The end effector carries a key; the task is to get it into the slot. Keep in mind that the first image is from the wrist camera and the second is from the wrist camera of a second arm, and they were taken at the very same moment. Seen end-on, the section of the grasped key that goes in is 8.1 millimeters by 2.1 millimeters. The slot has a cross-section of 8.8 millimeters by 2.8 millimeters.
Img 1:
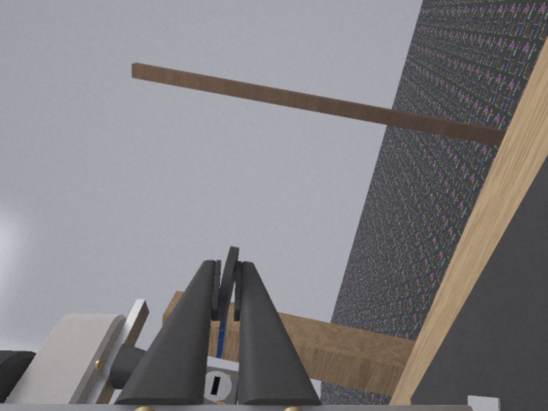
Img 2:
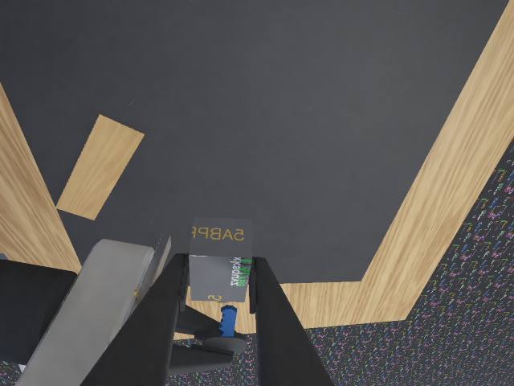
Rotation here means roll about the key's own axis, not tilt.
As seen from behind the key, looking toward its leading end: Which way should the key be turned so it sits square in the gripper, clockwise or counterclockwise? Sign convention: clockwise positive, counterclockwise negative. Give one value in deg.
-8
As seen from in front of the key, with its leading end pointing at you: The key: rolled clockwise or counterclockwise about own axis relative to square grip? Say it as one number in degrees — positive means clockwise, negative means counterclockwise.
-8
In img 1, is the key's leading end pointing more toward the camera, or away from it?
away
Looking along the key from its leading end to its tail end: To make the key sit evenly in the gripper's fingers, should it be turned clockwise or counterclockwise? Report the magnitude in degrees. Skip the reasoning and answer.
8° clockwise
